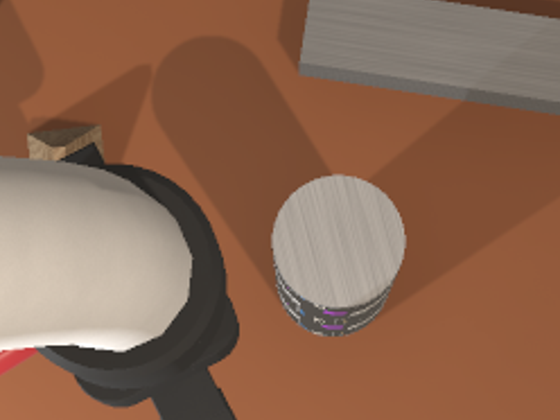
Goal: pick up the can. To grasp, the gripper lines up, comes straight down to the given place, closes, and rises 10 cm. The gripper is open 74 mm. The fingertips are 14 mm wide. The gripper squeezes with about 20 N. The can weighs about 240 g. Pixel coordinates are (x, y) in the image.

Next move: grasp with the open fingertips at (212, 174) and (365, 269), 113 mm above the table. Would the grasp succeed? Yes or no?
No
